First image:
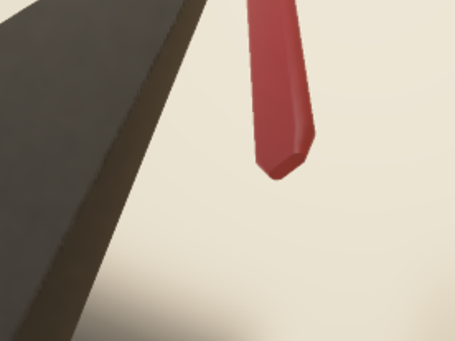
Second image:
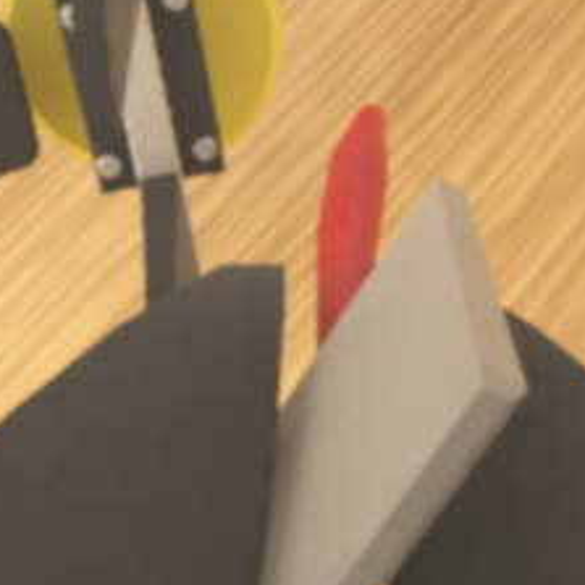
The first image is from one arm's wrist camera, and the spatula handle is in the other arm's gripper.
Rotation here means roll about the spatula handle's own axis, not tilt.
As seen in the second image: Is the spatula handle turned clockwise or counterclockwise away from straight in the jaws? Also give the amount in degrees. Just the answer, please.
32° clockwise
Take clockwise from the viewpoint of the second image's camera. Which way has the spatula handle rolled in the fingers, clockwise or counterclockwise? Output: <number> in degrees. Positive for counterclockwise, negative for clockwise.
-32
